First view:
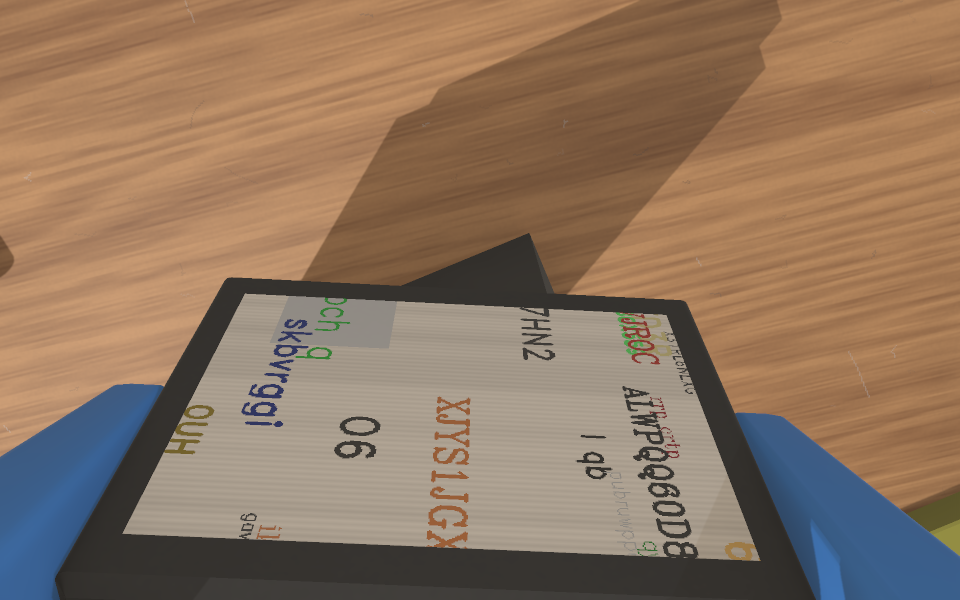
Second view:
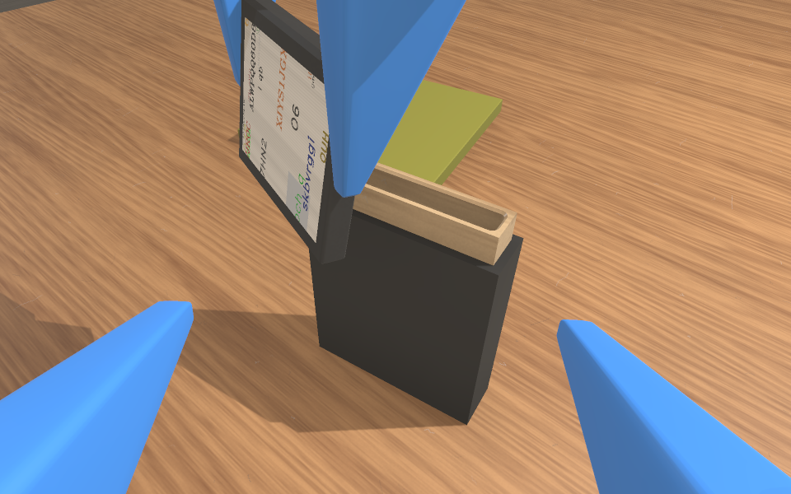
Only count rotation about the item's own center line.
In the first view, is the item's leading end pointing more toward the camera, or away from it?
Away
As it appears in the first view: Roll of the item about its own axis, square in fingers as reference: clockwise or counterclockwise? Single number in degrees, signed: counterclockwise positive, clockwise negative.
0
